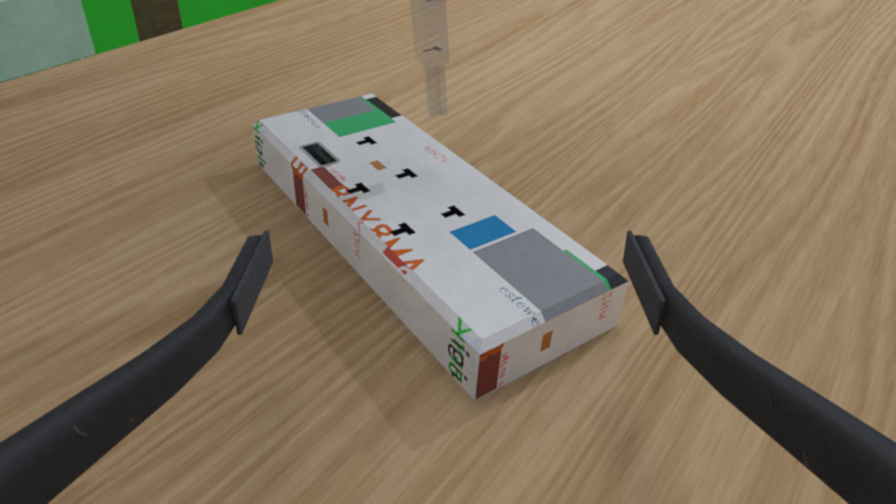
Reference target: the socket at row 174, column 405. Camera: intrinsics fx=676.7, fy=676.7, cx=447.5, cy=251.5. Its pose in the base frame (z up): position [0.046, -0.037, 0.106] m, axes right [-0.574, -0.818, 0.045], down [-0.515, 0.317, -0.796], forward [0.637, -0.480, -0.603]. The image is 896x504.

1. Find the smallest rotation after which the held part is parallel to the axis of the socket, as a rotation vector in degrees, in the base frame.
[2, -9, 0]
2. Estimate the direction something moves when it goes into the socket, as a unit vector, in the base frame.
[0.00, 0.00, -1.00]
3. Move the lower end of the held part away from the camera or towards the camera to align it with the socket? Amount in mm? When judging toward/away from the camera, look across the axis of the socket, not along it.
towards, 5 mm
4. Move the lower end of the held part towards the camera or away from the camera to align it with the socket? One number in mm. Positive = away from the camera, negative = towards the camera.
-5
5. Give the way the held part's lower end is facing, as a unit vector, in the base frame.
[-0.15, -0.03, -0.99]
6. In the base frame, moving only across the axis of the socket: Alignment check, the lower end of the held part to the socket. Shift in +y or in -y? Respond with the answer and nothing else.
+y
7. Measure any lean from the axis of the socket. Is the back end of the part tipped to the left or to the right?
left
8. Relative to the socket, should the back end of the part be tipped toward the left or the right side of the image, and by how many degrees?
Toward the right side, 6 degrees
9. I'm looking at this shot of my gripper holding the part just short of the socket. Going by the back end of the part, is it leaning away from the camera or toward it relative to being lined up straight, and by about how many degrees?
Away from the camera, 7°
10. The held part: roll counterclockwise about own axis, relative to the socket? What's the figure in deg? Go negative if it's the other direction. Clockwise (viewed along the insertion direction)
-13
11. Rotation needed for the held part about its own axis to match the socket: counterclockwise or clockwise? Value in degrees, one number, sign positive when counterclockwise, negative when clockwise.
+13
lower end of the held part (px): (436, 114)
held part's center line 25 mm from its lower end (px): (428, 16)
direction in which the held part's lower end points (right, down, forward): [0.07, 0.86, 0.51]
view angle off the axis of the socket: 59°
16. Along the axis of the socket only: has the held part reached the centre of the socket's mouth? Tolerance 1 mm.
no
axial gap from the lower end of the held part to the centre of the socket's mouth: 16 mm
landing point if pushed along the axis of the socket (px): (434, 166)
